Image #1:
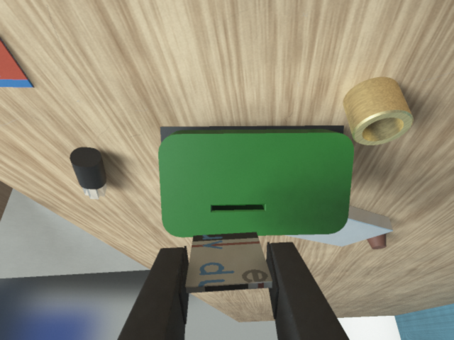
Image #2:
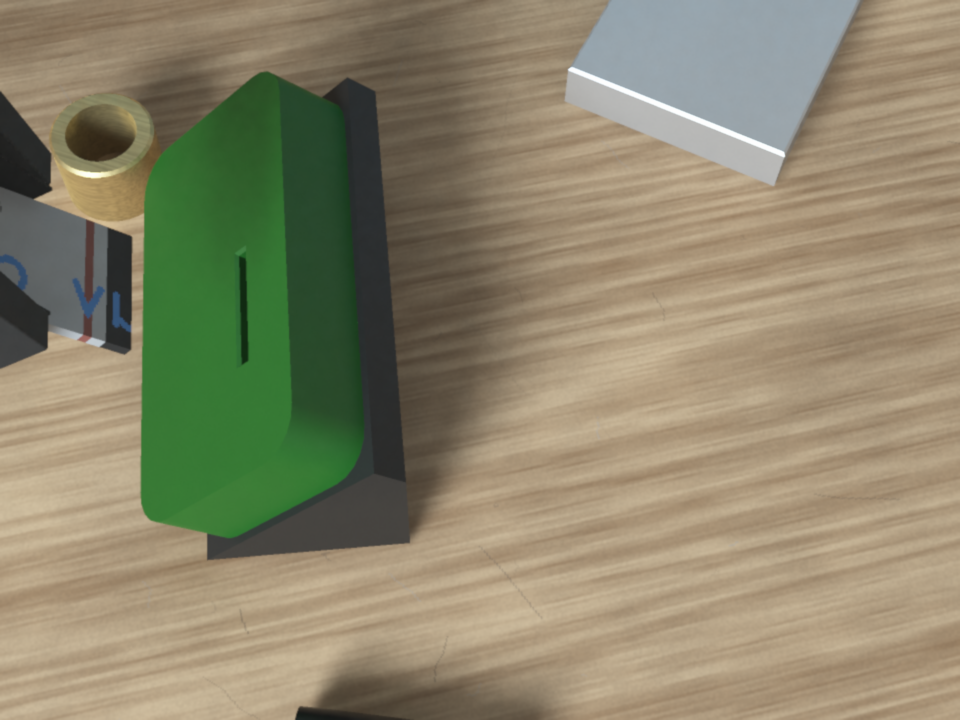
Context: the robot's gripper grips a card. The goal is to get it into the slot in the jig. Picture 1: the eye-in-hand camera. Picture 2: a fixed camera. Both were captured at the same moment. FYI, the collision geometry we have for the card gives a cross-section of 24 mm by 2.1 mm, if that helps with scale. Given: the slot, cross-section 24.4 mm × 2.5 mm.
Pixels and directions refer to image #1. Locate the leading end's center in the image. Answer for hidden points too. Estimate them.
(225, 236)
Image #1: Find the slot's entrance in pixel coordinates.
(238, 208)
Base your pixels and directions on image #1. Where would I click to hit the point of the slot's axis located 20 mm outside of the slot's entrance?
(241, 225)
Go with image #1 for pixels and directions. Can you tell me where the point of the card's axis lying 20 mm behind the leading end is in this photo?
(227, 264)
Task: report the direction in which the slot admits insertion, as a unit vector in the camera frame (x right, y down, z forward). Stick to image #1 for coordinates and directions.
[-0.04, -0.22, 0.97]
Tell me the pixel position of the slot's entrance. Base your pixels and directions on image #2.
(241, 305)
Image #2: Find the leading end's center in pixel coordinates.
(129, 294)
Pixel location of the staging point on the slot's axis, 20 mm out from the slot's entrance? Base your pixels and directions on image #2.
(152, 274)
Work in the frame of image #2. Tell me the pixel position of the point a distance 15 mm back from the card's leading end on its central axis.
(53, 268)
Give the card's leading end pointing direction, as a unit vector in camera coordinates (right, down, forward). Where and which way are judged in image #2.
[0.71, 0.27, 0.65]
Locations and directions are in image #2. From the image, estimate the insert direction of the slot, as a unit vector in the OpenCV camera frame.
[0.71, 0.26, 0.66]
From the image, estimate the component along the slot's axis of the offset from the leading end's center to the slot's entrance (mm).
26
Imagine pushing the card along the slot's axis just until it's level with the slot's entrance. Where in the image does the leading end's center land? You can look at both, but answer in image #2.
(246, 333)
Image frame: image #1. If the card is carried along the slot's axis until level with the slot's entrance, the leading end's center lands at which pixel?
(223, 211)
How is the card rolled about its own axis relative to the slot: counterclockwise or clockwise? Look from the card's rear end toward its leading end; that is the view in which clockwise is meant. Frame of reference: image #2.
Counterclockwise
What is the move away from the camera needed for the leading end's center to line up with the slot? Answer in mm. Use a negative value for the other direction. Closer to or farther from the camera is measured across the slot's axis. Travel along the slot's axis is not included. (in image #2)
5
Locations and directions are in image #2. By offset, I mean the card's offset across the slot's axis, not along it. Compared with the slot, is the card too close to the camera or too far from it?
Too close
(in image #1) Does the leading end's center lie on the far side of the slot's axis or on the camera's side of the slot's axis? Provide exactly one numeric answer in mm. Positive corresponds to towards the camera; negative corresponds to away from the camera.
-1
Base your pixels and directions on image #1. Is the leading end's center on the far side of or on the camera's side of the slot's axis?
Far side
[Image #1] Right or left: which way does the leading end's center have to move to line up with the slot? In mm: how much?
7 mm right
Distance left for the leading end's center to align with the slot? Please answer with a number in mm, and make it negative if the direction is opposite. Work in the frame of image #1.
-7
